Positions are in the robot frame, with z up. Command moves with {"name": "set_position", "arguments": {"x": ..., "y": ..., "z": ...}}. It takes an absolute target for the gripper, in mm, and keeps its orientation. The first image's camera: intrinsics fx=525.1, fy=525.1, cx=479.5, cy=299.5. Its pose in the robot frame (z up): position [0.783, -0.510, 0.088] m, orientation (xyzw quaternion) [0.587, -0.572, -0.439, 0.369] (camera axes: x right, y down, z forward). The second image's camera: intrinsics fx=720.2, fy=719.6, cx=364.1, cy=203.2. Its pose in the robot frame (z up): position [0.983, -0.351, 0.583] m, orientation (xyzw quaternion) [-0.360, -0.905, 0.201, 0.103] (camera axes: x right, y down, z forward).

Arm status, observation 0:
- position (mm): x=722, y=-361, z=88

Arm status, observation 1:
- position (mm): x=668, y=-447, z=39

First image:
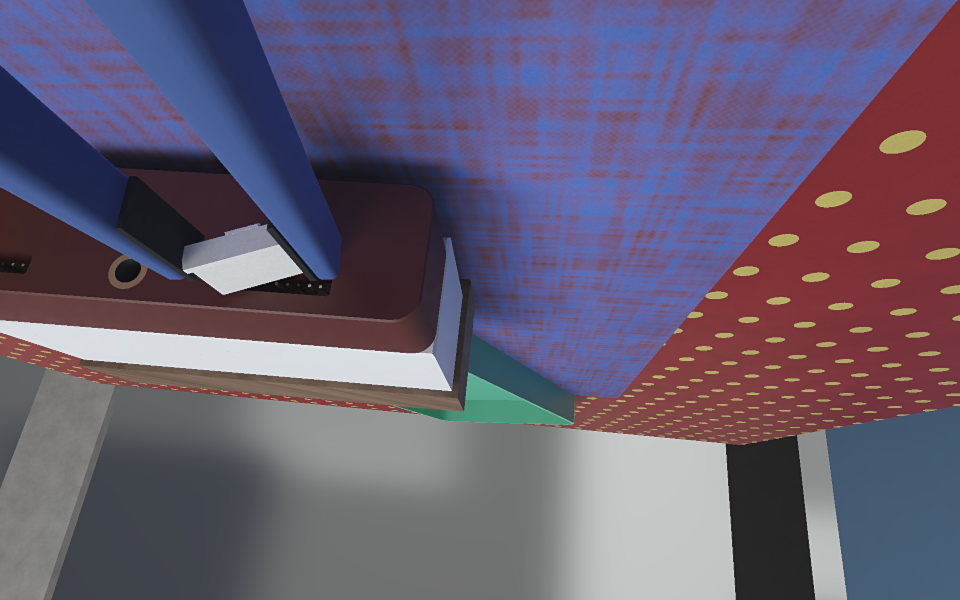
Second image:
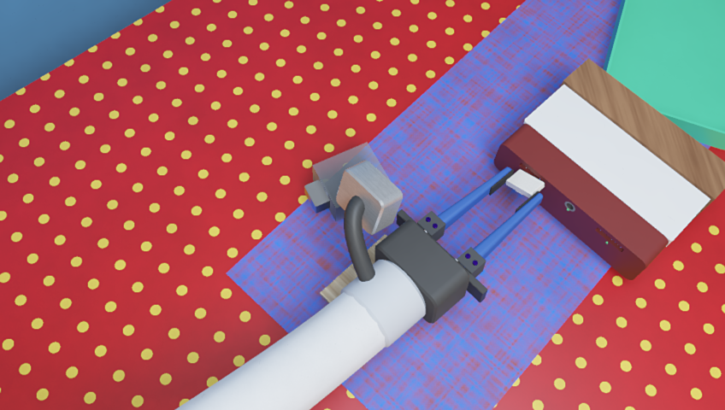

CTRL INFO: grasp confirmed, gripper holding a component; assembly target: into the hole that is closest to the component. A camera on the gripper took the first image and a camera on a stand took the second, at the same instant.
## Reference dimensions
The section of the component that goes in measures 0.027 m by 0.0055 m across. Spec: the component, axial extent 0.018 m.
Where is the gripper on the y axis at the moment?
-447
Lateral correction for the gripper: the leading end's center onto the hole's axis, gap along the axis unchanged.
{"name": "set_position", "arguments": {"x": 668, "y": -449, "z": 41}}
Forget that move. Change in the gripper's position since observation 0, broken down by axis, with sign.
x=-54, y=-86, z=-49
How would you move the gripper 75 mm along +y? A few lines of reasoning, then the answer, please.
Now at x=668, y=-447, z=39
Move by x=0, y=75, z=0
x: 668 + 0 = 668
y: -447 + 75 = -372
z: 39 + 0 = 39
Final answer: {"name": "set_position", "arguments": {"x": 668, "y": -372, "z": 39}}
